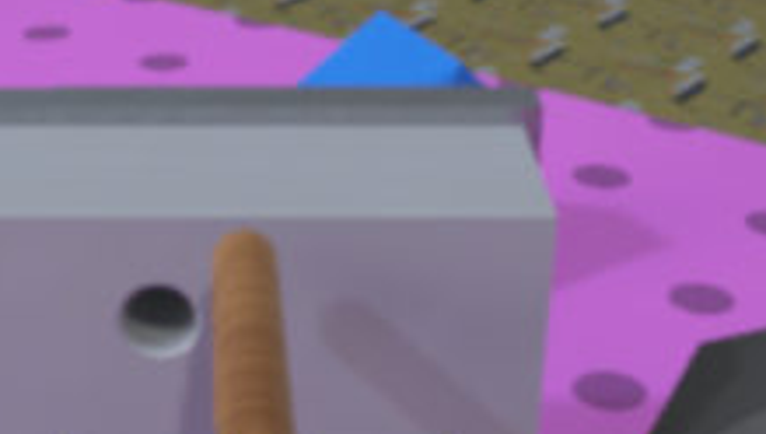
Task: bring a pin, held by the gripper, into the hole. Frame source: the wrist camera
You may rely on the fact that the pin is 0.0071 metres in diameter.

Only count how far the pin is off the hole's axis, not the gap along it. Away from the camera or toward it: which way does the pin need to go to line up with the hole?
away

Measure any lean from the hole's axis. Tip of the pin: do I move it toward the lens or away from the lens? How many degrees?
Toward the lens, 3°

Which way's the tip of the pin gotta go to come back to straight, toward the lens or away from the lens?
Toward

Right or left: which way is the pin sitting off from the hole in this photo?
right

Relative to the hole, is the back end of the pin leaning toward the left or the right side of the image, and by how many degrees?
Toward the right side, 2 degrees

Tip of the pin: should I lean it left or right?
Right.

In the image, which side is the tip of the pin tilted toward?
Left
